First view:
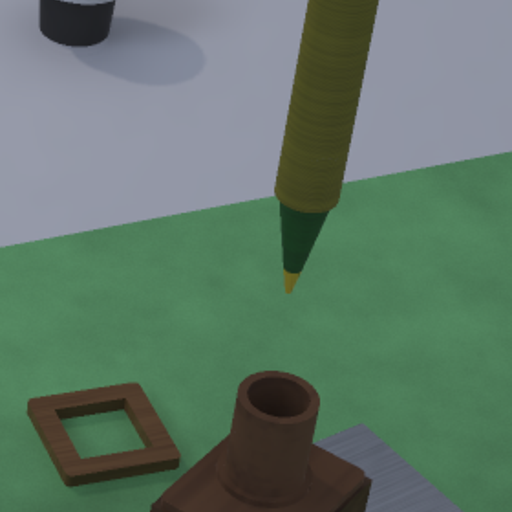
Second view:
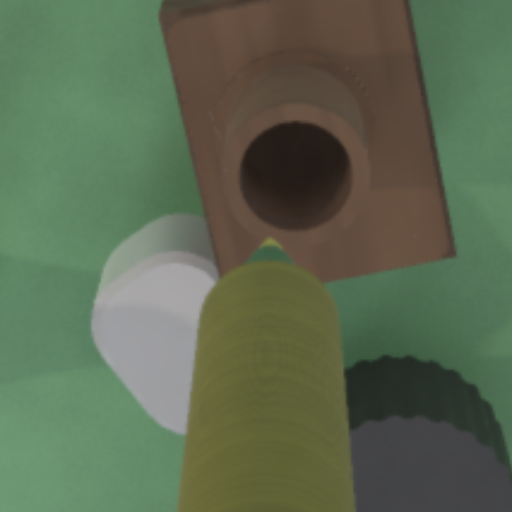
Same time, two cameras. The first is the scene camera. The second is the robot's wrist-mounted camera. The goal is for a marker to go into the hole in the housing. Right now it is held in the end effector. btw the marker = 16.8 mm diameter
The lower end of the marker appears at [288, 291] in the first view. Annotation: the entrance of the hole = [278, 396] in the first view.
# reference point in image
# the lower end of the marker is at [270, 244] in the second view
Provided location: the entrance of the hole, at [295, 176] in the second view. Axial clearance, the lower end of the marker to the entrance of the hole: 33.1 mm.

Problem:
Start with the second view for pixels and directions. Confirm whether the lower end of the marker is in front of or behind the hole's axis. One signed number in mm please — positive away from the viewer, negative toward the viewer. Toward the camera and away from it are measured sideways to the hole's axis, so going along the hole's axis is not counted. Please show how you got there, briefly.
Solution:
The second view: leading end at [270, 244], hole at [295, 176]
The first view: leading end at [288, 291], hole at [278, 396]
Let g be the gap along the axis, d the offset away from the second view's camera, and s the offset to the right in the second view
s ≈ -3.7 mm
In the second view it looks 8.9 mm out along the axis: 0.28 g + 0.96 d + 0.02 s = 8.9
In the first view it looks 27.5 mm out along the axis: 0.78 g - 0.5 d - 0.37 s = 27.5
Solving: g = 33.3 mm, d = -0.4 mm
So: -0.4

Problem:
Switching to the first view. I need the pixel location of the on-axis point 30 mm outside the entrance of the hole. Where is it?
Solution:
[295, 308]

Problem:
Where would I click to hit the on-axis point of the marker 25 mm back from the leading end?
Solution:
[302, 214]

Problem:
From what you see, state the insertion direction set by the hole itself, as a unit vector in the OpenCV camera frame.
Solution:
[-0.07, 0.77, 0.63]

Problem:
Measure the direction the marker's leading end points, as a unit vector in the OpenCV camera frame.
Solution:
[-0.07, 0.77, 0.63]

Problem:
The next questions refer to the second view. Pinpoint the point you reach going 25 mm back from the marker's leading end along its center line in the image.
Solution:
[269, 308]

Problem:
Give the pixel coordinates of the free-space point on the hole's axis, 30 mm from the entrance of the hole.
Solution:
[297, 238]

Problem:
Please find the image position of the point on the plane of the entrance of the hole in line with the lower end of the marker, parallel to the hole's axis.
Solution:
[271, 174]

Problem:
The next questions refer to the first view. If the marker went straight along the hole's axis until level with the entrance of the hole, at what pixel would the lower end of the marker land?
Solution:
[269, 389]
